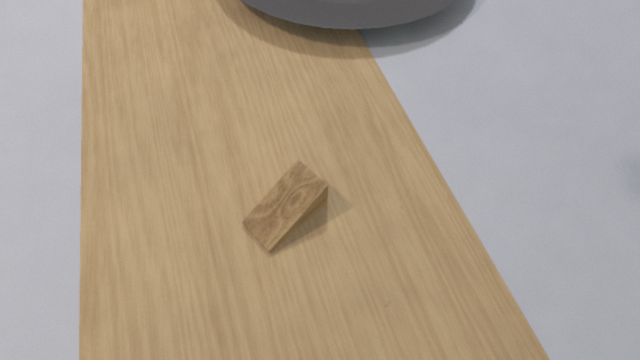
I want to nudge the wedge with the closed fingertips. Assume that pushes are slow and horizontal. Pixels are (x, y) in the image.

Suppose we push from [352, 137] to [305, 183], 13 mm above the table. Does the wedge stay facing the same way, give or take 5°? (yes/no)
yes
